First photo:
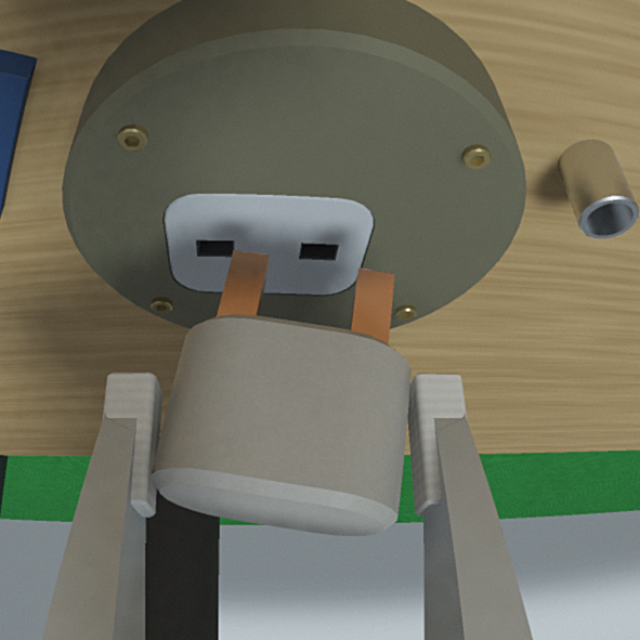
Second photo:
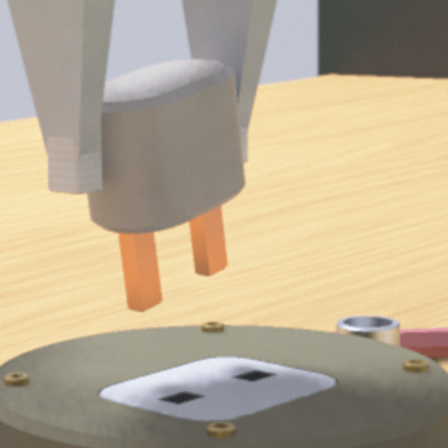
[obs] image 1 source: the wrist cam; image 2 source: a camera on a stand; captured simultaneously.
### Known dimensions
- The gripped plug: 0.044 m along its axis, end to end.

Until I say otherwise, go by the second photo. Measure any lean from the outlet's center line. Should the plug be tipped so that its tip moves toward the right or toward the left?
Its tip should move toward the left.
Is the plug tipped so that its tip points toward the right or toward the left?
Its tip points toward the right.
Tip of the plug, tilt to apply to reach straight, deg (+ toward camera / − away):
8°
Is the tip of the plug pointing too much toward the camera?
No
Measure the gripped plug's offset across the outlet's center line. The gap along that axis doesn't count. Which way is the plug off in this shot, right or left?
It's off to the left.
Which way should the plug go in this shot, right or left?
It should go right.
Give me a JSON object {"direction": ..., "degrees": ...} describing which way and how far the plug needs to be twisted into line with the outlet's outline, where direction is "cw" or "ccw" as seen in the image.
{"direction": "cw", "degrees": 3}
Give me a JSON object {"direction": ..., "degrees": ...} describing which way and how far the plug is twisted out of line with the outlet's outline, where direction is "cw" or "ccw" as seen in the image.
{"direction": "ccw", "degrees": 3}
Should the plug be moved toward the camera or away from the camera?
toward the camera
